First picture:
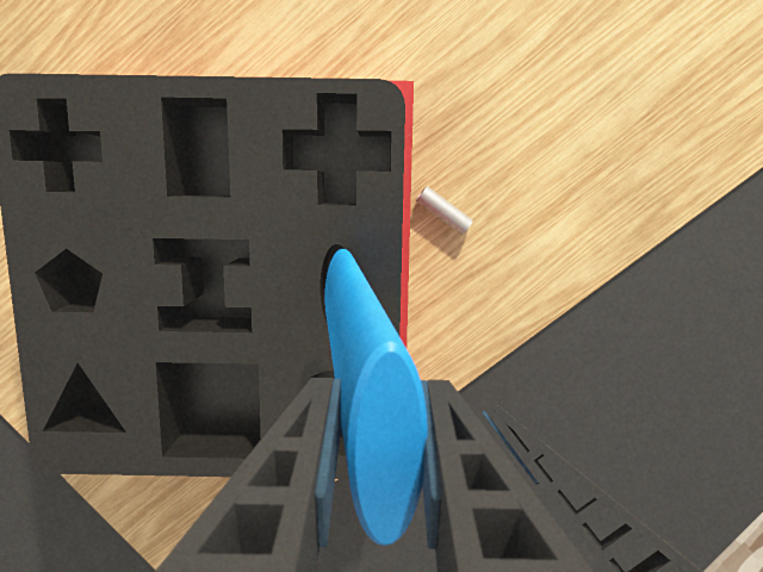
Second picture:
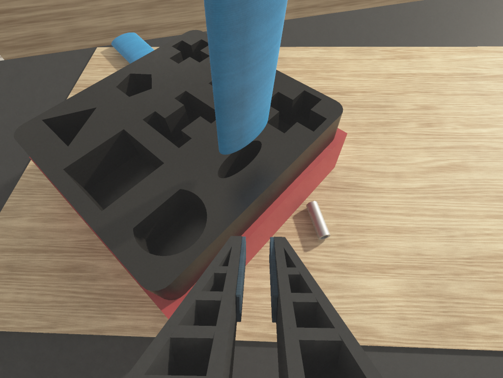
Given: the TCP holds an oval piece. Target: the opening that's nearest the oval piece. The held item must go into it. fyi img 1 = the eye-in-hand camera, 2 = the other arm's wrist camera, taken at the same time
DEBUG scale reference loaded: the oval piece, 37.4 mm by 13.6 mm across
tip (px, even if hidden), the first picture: [342, 297]
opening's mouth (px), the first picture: [336, 288]
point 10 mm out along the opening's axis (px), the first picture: [334, 293]
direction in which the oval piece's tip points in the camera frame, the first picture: [-0.13, -0.21, 0.97]
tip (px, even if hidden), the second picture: [244, 134]
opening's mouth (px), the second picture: [240, 158]
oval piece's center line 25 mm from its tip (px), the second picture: [245, 101]
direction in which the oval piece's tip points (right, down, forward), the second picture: [-0.07, 0.42, 0.90]
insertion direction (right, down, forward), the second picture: [0.02, 0.51, 0.86]
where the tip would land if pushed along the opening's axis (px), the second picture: [246, 160]
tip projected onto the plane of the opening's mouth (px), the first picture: [346, 285]

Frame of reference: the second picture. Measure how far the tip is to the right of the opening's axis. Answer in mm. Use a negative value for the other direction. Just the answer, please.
3.9

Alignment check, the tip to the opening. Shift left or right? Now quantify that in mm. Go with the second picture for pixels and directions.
3.9 mm left

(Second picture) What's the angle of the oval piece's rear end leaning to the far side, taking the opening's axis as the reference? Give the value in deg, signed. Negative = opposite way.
-7

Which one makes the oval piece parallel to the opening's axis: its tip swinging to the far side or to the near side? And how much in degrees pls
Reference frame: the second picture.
7° to the near side

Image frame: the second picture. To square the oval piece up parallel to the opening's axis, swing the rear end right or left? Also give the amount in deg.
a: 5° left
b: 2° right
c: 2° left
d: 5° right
a

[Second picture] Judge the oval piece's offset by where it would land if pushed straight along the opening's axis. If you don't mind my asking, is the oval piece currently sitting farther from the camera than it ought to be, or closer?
closer

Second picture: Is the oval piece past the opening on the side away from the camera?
No

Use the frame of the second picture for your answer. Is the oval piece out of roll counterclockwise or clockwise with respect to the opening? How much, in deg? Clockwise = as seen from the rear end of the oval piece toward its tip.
0°

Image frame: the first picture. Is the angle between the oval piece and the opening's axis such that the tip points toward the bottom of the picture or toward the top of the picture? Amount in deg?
1° up

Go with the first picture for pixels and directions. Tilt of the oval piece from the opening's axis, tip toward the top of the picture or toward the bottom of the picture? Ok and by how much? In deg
1° up
